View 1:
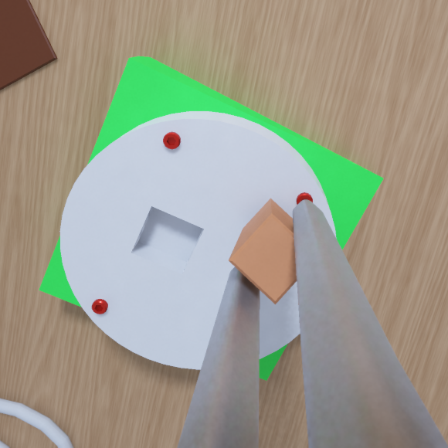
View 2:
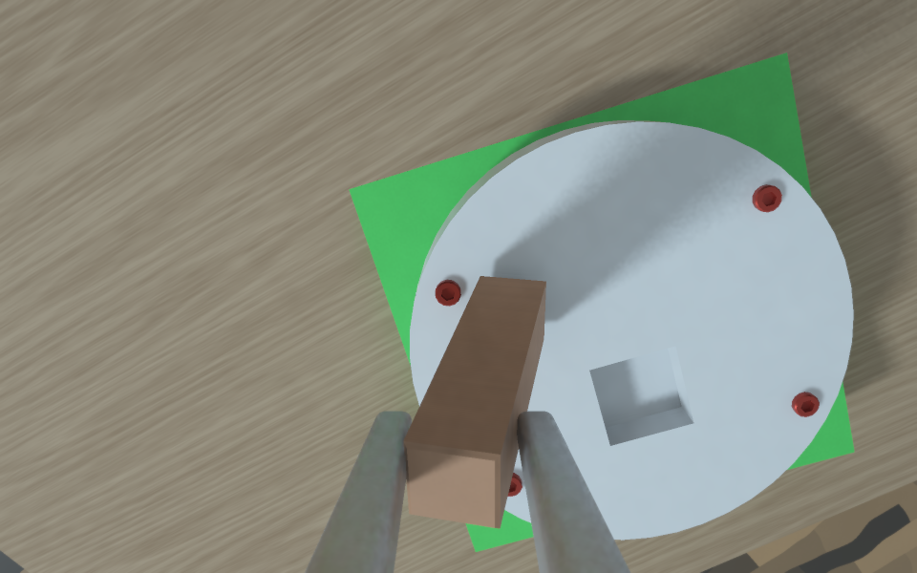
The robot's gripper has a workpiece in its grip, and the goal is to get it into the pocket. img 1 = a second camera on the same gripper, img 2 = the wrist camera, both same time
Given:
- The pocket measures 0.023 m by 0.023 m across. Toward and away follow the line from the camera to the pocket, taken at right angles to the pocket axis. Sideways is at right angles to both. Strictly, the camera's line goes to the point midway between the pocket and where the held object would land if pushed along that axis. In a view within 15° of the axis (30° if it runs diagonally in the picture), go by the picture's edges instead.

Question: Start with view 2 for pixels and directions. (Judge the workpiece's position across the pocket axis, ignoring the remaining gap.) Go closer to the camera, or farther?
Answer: Farther.
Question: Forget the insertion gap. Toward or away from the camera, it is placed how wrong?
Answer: Too much toward the camera
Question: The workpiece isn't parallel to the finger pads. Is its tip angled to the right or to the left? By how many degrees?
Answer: Right, 13°
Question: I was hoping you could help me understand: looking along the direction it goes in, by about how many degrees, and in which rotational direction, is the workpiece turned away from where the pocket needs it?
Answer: 17° clockwise
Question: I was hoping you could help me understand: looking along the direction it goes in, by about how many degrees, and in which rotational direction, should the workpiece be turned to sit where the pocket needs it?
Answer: 17° counterclockwise
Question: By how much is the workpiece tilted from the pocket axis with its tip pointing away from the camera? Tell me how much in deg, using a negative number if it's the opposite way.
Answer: -5
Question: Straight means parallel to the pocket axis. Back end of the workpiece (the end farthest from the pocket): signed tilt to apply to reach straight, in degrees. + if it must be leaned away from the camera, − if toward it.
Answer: -5°
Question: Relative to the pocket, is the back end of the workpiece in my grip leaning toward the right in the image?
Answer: No
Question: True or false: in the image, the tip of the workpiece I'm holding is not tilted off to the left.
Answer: True
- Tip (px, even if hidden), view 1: (271, 226)
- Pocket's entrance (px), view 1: (167, 241)
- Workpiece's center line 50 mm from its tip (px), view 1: (273, 249)
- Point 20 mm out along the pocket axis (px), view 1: (154, 266)
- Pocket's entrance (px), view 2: (642, 397)
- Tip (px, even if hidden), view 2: (513, 306)
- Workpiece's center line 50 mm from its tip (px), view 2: (470, 433)
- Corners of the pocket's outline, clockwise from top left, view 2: (589, 370), (675, 345), (693, 423), (610, 446)
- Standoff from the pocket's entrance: 3.3 mm
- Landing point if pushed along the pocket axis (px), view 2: (512, 302)
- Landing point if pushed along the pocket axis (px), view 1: (271, 223)
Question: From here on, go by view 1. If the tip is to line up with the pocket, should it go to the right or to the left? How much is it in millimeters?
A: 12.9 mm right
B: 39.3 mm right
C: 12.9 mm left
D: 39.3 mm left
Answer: D
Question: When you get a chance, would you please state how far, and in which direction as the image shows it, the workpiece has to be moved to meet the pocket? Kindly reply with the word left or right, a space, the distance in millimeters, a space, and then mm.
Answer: left 39.3 mm
